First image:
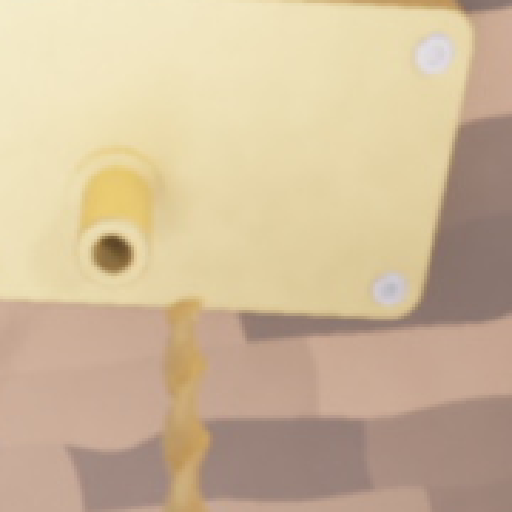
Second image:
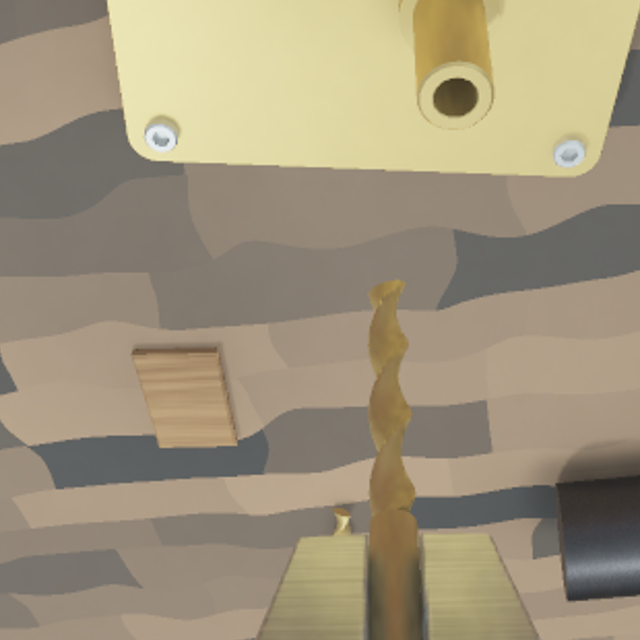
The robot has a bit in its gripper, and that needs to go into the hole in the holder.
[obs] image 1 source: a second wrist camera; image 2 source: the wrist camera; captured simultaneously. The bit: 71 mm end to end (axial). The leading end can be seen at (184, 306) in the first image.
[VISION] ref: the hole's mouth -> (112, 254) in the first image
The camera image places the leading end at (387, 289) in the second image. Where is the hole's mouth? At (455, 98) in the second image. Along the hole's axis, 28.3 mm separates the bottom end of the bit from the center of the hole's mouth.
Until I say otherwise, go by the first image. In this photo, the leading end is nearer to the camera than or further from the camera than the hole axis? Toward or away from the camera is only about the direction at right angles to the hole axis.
nearer
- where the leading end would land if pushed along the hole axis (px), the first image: (182, 206)
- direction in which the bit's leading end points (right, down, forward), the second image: [-0.01, -0.75, 0.67]
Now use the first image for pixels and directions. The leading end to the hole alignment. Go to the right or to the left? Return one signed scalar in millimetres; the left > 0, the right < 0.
9.2
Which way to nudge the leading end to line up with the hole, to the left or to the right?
left
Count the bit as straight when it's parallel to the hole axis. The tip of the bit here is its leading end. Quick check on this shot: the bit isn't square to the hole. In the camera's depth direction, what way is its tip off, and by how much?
Toward the camera, 8°
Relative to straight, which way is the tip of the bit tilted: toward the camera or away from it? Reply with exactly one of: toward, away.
toward
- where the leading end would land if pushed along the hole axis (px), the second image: (383, 142)
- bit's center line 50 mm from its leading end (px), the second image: (395, 608)
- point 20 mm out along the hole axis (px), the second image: (463, 199)
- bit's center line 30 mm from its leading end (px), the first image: (186, 489)
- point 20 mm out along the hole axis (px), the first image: (106, 324)
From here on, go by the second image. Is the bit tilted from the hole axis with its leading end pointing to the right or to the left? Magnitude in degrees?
left, 1°
